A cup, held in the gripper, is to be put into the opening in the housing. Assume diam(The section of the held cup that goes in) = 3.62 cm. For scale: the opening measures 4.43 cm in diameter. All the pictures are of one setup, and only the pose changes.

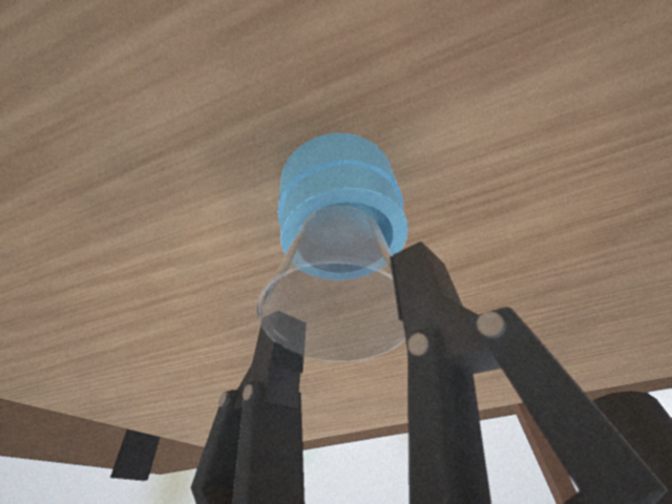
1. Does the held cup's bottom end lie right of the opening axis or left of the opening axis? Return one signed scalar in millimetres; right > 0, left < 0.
-2.3
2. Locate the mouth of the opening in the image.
(344, 241)
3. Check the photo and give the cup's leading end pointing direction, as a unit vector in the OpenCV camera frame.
[0.03, -0.64, 0.77]

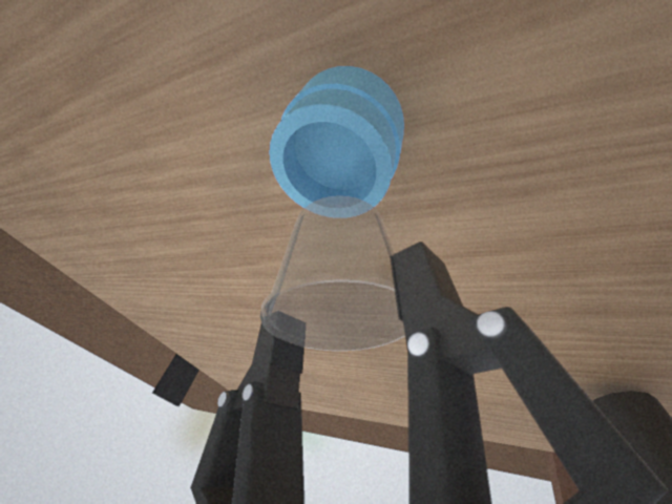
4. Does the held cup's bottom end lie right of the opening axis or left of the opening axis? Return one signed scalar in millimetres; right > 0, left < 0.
13.9
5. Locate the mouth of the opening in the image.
(328, 170)
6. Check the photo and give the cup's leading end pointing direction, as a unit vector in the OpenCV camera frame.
[0.00, -0.78, 0.62]

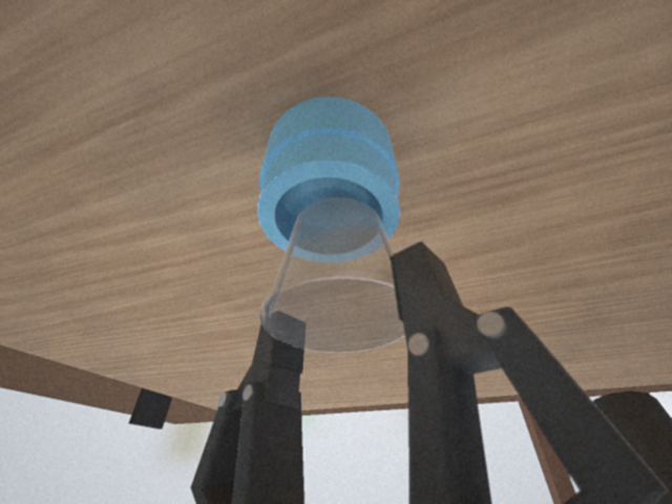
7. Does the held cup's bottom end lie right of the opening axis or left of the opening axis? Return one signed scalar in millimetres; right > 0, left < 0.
3.9
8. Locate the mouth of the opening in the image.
(328, 221)
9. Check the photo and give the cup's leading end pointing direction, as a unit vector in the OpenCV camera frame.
[-0.01, -0.76, 0.65]

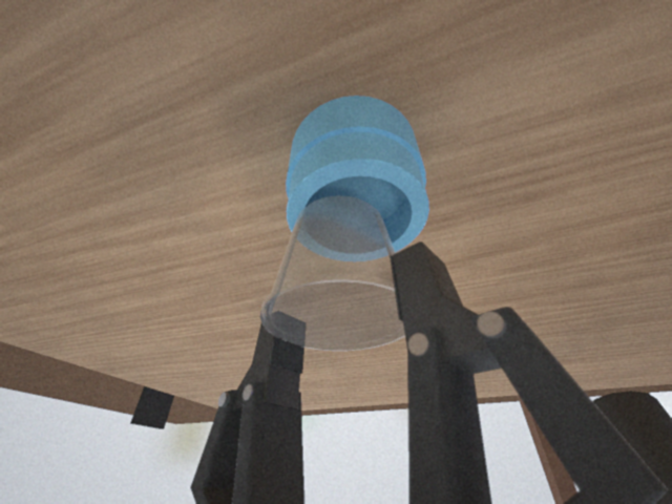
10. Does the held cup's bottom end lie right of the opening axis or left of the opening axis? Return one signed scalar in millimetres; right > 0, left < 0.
-7.4
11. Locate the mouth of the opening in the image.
(357, 220)
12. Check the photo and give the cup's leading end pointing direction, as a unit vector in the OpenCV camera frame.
[0.00, -0.78, 0.62]

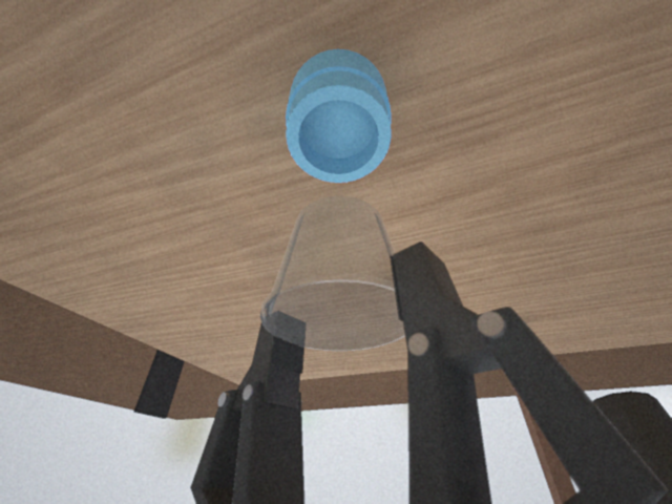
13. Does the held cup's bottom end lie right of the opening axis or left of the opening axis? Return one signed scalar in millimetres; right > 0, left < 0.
0.0
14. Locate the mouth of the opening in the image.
(338, 141)
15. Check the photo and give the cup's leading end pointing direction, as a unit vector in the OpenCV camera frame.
[0.00, -0.78, 0.62]

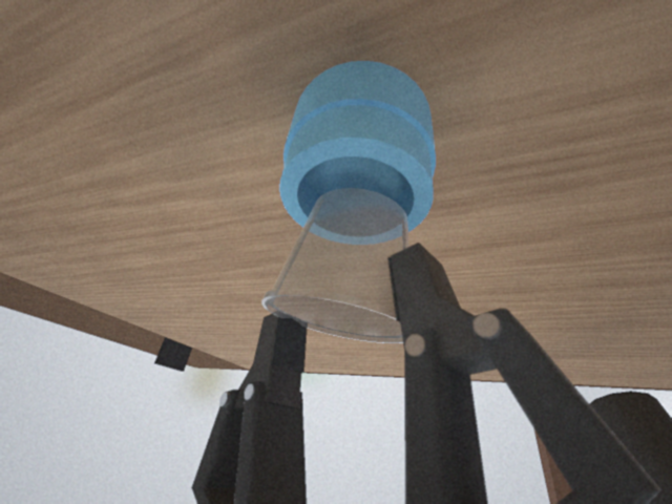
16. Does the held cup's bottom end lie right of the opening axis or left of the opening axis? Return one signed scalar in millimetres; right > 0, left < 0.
2.7
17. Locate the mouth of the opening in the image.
(354, 203)
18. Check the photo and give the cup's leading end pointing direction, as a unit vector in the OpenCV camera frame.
[0.21, -0.88, 0.42]
